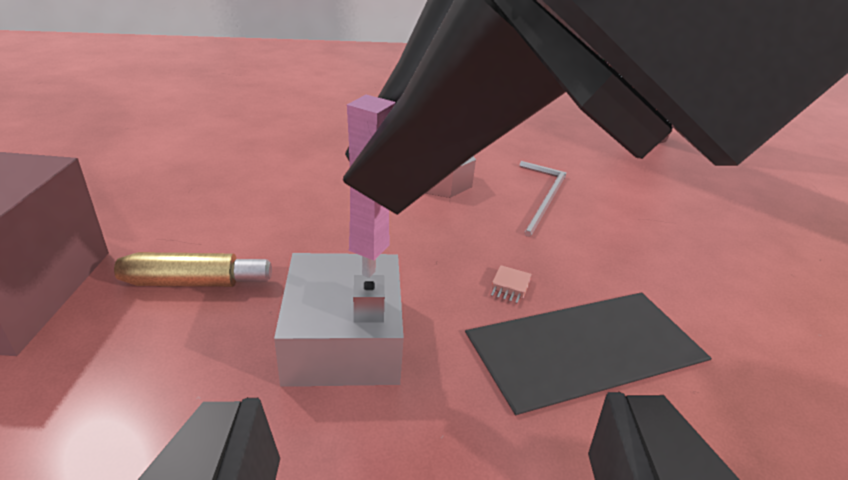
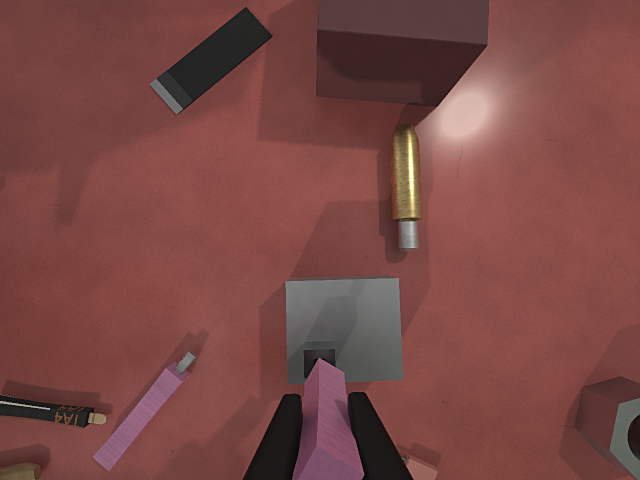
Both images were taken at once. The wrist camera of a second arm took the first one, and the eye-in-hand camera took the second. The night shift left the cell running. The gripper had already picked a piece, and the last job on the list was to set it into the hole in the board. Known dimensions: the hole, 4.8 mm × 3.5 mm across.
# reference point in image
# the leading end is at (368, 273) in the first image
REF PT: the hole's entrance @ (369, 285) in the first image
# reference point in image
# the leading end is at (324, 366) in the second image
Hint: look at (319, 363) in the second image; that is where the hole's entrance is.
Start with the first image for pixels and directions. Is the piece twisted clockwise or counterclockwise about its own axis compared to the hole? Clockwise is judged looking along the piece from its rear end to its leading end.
clockwise

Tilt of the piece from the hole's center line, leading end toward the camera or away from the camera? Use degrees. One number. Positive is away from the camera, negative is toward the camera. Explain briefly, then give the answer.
If it were straight, the piece would be seen about 52° from end-on
It's seen about 51° from end-on
Its rear end leans 52 - 51 = 1° toward the camera, so its leading end points away from the camera
Answer: 1

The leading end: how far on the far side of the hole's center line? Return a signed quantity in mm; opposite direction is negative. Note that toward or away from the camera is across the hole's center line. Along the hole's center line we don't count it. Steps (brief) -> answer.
The first image: leading end at (368, 273), hole at (369, 285)
The second image: leading end at (324, 366), hole at (319, 363)
Let g be the gap along the axis, d the offset away from the first image's camera, and s the offset to the right in the first image
s ≈ -0.2 mm
In the first image it looks 3.9 mm out along the axis: 0.78 g + 0.63 d = 3.9
In the second image it looks 1.4 mm across the axis (right is positive): 1.0 d - 0.04 s = 1.4
Solving: g = 3.9 mm, d = 1.4 mm
Answer: 1.4

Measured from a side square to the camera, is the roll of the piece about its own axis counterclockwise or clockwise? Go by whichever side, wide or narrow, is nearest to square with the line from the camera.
clockwise

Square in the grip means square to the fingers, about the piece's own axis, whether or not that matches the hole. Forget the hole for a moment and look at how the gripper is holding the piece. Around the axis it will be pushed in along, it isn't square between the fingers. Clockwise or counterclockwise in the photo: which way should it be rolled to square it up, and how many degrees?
counterclockwise, 32 degrees

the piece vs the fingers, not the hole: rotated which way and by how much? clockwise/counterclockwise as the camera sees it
clockwise, 32°
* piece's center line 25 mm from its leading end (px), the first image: (369, 204)
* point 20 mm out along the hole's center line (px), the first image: (370, 231)
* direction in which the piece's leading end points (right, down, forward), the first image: [-0.08, 0.80, 0.59]
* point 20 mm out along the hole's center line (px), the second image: (321, 387)
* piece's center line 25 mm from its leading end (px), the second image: (324, 401)
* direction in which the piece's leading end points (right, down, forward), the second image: [0.00, 0.07, 1.00]
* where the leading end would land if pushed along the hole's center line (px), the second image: (323, 363)
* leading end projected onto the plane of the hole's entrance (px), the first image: (368, 282)
